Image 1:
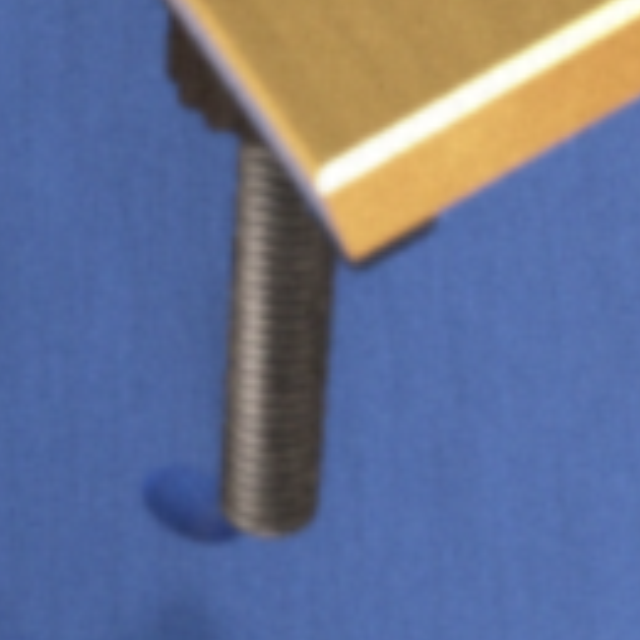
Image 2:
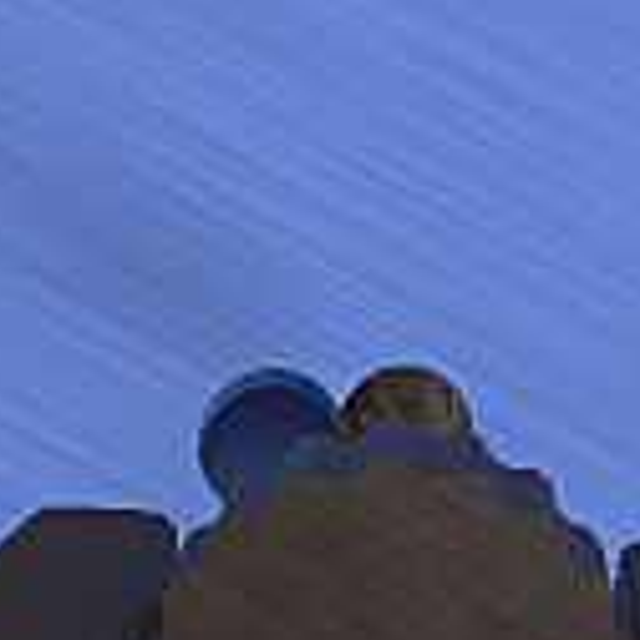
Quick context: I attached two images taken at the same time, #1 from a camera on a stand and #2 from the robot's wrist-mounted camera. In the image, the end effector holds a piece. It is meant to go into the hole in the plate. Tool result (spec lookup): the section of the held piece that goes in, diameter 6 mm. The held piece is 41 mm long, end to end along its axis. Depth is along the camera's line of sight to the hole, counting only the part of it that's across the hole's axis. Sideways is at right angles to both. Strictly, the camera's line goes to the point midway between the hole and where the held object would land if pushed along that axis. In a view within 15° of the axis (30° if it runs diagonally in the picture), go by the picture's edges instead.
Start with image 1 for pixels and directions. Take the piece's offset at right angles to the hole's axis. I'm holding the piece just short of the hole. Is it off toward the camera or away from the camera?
It's off toward the camera.

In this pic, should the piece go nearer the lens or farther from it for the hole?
Farther

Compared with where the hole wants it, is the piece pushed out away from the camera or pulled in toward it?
Pulled in

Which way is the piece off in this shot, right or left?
It's off to the right.

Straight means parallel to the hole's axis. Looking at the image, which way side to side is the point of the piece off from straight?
Right

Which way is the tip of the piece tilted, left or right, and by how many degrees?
Right, 14.5 degrees

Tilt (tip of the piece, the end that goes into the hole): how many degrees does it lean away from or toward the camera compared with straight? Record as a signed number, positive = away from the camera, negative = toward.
9.9°
